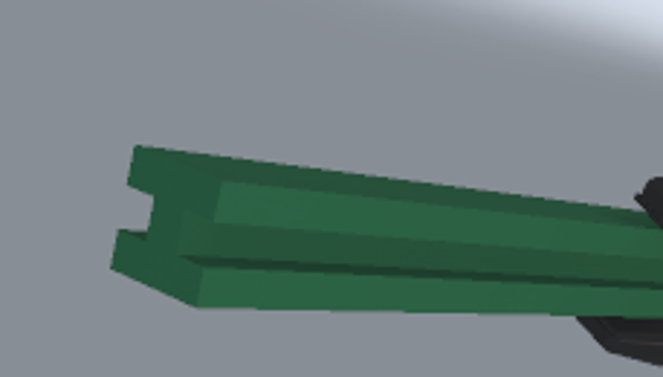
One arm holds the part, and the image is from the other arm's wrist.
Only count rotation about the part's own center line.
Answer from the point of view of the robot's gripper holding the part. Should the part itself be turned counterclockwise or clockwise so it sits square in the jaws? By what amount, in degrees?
23° counterclockwise
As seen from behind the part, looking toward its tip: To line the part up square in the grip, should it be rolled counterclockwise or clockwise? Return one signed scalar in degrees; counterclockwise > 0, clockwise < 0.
23
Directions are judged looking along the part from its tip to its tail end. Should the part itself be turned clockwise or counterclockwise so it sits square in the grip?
clockwise
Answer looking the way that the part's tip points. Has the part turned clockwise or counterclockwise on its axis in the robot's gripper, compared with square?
clockwise
